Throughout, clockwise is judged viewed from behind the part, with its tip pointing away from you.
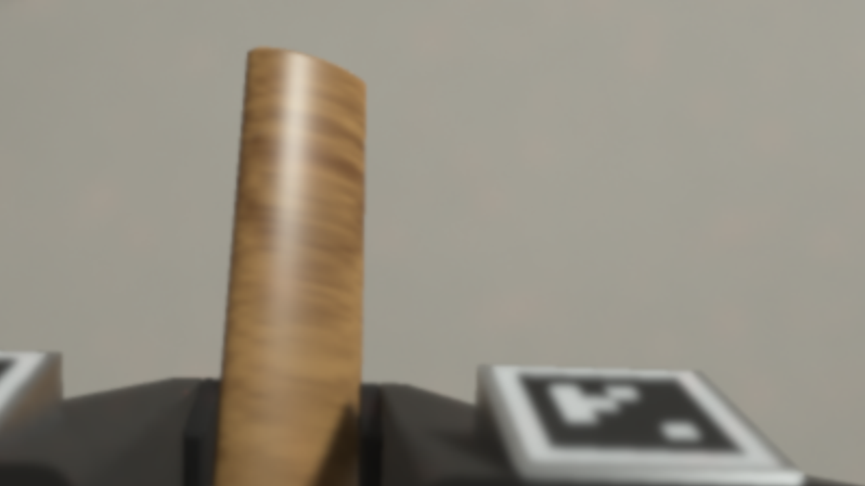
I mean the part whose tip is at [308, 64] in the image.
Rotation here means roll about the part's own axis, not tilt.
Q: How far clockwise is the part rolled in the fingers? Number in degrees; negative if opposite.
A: +27
